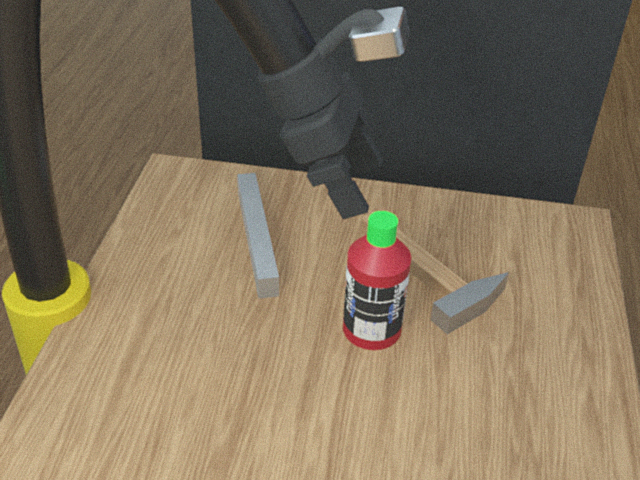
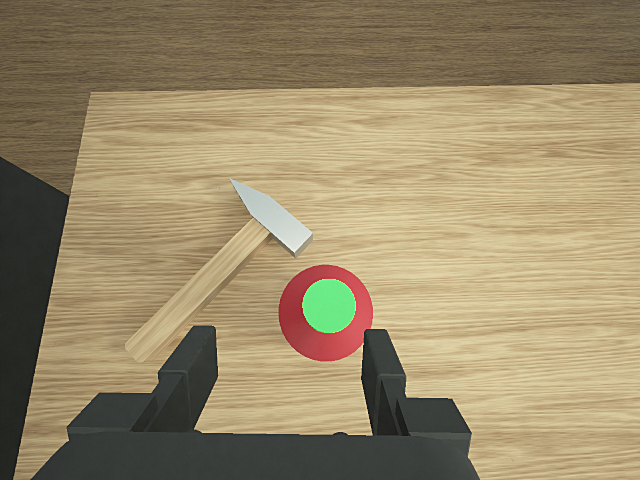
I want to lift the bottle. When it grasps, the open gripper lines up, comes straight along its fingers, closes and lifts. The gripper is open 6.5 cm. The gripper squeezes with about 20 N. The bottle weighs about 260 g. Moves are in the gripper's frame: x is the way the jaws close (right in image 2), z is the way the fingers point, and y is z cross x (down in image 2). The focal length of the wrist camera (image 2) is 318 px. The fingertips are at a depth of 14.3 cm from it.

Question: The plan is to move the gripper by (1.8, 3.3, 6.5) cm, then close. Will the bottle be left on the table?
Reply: No.

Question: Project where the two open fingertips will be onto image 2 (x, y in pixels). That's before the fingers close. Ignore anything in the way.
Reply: (276, 340) and (373, 342)

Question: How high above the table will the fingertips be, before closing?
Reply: 9.4 cm

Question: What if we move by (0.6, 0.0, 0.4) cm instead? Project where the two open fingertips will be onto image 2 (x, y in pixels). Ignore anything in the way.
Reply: (232, 347) and (373, 350)

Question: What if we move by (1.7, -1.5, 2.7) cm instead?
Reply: (264, 298) and (389, 301)
